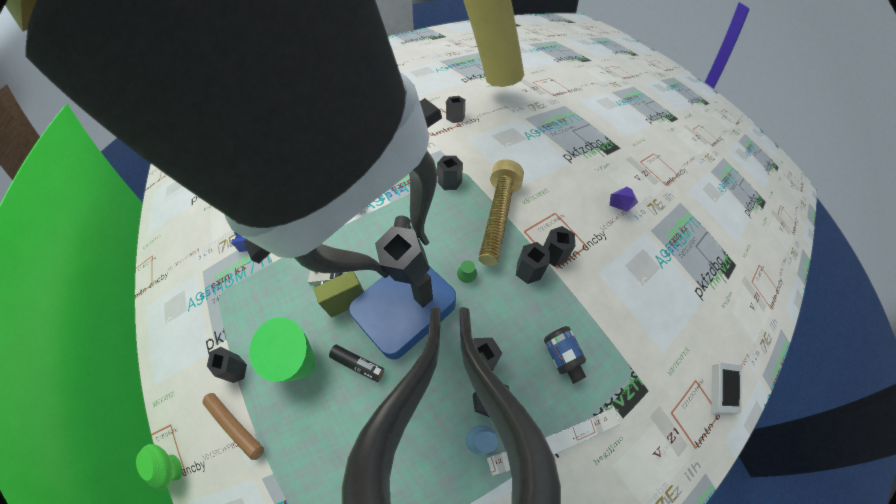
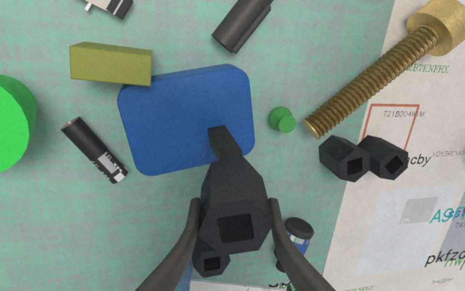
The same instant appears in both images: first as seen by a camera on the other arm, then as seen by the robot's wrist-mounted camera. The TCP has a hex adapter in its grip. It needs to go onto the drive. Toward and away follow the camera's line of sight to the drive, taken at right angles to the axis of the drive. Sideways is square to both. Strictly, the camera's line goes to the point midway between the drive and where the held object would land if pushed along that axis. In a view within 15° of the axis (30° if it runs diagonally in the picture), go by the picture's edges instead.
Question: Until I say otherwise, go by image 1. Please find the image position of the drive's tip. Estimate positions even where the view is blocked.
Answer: [419, 276]
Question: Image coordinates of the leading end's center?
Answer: [409, 265]
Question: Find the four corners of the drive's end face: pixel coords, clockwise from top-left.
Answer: [408, 276], [420, 266], [431, 277], [419, 287]
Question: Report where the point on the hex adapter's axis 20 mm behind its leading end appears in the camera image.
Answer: [402, 254]
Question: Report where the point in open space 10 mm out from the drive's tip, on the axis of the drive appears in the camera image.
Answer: [418, 270]
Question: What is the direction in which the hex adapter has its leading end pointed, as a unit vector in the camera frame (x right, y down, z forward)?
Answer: [0.11, 0.38, 0.92]
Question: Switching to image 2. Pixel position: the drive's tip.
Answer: [232, 161]
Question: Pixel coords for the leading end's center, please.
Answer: [231, 181]
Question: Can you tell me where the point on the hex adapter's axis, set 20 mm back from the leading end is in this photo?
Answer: [234, 208]
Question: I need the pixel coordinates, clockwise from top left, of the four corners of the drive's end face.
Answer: [219, 153], [241, 149], [244, 168], [222, 173]
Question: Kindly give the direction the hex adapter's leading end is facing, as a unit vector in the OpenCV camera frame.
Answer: [-0.05, -0.44, 0.89]
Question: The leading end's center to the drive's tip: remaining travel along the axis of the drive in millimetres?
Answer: 23 mm
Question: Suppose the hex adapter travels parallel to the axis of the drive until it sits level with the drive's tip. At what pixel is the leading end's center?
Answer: [221, 161]
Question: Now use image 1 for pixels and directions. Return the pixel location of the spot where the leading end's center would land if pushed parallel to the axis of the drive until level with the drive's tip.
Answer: [412, 280]
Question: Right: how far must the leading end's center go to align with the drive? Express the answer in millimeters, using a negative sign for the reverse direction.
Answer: 6
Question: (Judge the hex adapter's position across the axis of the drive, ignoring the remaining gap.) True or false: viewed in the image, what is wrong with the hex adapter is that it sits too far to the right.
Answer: False
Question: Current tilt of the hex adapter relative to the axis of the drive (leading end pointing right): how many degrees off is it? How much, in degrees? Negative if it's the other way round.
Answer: 9
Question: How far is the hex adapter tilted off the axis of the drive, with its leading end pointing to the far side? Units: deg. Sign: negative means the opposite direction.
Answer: 8
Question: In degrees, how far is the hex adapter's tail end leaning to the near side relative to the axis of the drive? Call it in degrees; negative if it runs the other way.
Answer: 8
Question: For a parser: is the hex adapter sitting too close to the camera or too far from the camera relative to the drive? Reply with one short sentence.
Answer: It is too close to the camera.
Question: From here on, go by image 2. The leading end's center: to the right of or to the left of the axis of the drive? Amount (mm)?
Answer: 5 mm left
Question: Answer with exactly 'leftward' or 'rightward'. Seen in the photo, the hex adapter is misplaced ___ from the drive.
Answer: leftward
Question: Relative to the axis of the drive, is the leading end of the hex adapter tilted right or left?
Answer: right
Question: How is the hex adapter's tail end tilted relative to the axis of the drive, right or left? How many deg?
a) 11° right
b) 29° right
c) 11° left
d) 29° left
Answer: c
